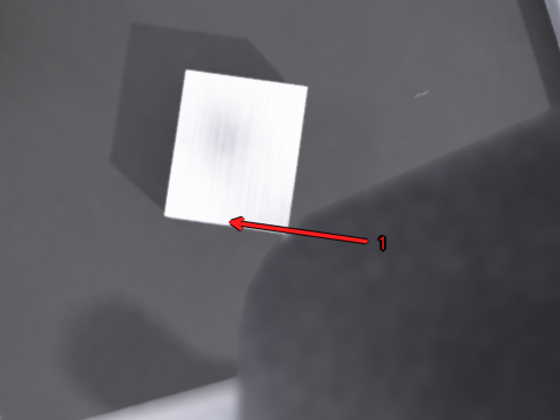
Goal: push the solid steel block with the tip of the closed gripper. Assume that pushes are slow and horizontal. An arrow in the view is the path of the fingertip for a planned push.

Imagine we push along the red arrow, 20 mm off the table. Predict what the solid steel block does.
It slides, and turns clockwise by about 35° (seen from above).
